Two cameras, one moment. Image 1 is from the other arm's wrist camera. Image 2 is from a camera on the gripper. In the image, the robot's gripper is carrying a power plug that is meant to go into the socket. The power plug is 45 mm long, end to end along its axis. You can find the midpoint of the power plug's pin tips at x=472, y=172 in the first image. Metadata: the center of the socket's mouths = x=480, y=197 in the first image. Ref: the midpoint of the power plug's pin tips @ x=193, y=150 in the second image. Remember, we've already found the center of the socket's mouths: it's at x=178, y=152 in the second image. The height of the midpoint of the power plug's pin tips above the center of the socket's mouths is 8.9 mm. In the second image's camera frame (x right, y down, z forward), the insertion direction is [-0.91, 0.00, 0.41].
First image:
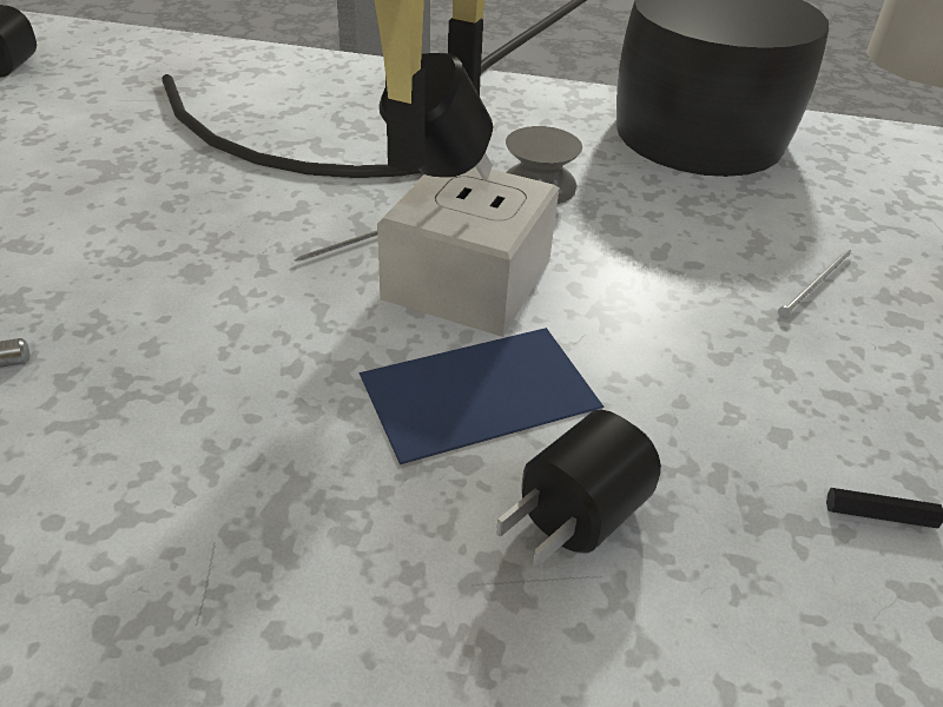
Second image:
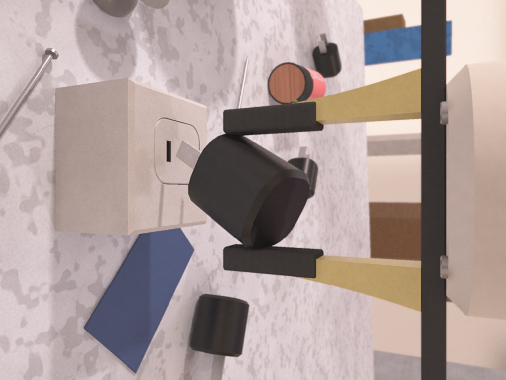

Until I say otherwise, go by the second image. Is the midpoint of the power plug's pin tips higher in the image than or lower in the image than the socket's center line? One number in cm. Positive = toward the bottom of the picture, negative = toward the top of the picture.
-0.06

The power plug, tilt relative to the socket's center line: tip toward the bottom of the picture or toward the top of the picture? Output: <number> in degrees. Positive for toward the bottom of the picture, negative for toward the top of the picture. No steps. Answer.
-27

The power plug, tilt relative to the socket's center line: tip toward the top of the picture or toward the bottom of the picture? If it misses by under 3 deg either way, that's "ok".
Up

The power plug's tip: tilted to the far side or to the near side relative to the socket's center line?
Far side

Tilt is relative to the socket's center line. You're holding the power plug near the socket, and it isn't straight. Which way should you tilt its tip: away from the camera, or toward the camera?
toward

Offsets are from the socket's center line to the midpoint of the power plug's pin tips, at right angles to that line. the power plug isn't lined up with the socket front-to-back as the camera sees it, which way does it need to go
back, away from the camera
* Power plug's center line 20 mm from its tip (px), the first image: x=449, y=136
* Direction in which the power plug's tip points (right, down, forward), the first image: [0.37, 0.41, 0.83]
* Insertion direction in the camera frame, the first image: [-0.04, 0.74, 0.67]
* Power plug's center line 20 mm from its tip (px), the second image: x=228, y=175
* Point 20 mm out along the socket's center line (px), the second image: x=225, y=150
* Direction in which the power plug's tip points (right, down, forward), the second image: [-0.67, -0.48, 0.56]
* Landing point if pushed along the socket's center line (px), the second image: x=172, y=151
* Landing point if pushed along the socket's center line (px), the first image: x=471, y=194
